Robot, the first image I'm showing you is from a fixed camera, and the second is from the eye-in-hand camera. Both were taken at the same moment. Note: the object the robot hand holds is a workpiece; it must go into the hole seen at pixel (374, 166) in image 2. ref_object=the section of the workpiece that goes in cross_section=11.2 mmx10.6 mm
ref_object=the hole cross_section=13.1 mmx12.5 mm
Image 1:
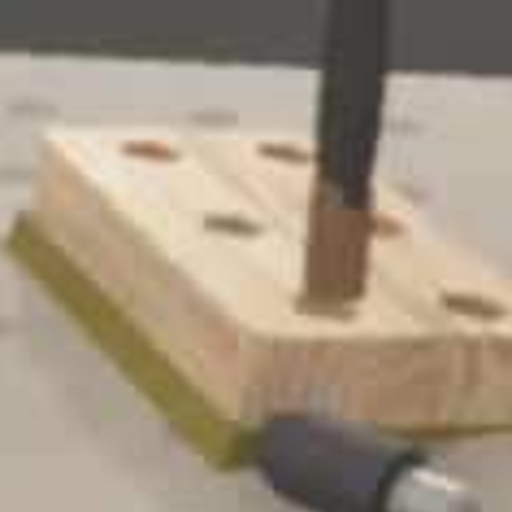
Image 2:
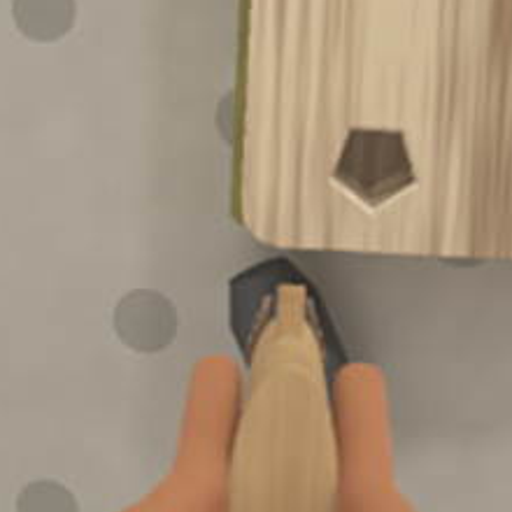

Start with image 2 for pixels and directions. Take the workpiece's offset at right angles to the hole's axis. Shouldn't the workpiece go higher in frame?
Yes
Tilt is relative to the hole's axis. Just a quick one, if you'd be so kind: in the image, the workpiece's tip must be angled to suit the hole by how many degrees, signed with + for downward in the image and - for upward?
-10°
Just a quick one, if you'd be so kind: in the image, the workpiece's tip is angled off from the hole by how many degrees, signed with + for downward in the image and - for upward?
+10°
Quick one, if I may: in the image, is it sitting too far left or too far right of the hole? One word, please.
left
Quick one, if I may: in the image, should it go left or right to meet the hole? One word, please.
right
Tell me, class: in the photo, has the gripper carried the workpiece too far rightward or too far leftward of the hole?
It has carried it too far leftward.
